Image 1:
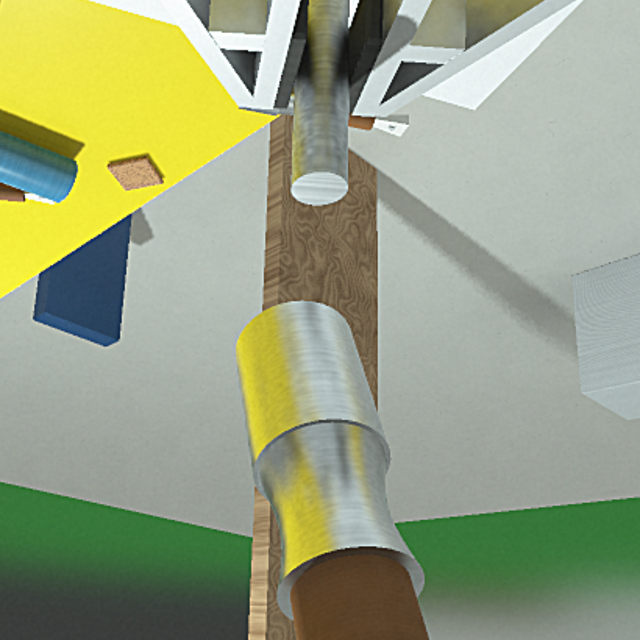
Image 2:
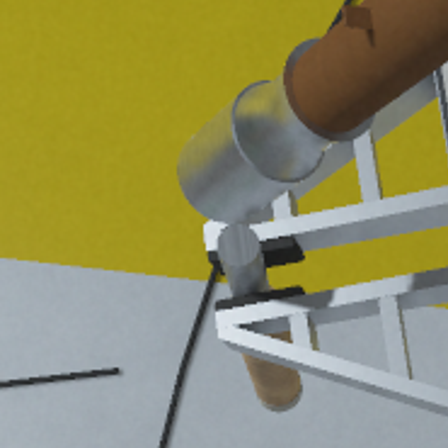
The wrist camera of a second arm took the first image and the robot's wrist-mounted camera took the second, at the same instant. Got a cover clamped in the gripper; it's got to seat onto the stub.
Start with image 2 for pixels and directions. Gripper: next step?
Swing the cover's rear end 27° left and 10° to the far side, pivoting on its leading end. Shift the cover 2.5 mm to the near side. Then slide it straight on.
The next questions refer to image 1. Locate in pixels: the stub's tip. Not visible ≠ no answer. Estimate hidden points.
(319, 189)
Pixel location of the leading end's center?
(293, 347)
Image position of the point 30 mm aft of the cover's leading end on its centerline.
(347, 579)
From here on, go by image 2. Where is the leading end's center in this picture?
(221, 177)
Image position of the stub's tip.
(238, 245)
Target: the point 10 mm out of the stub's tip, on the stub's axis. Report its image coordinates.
(231, 221)
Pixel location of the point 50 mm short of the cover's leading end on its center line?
(422, 17)
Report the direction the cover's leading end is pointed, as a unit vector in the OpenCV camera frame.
[-0.52, 0.11, 0.85]
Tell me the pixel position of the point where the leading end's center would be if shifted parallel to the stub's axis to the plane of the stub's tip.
(235, 229)
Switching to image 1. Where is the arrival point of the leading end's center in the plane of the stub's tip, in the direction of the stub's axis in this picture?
(297, 187)
